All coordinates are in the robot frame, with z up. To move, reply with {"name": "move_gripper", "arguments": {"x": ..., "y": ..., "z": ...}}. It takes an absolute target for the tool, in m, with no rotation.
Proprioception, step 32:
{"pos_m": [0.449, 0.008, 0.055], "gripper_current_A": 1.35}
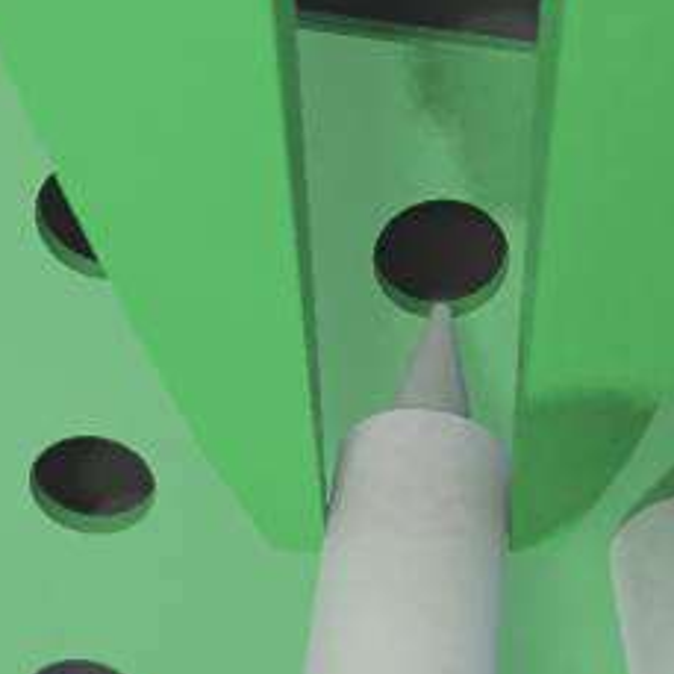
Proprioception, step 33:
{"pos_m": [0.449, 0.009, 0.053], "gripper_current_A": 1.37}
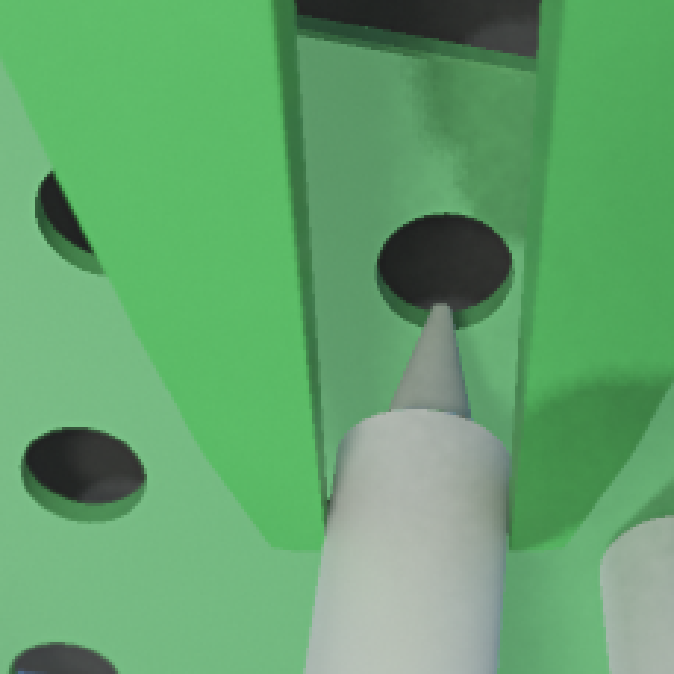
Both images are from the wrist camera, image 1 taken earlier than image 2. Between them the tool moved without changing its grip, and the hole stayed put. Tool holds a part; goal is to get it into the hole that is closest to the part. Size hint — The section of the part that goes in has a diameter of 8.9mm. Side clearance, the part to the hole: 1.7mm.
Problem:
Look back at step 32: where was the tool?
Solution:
[0.449, 0.008, 0.055]

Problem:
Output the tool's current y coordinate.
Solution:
0.009 m
